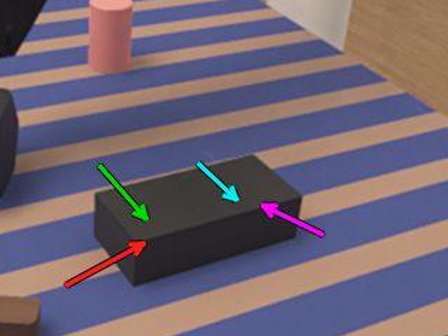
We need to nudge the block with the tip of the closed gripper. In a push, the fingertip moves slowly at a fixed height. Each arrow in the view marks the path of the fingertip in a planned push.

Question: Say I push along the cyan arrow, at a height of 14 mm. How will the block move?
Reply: It slides, and turns clockwise by about 20° (seen from above).
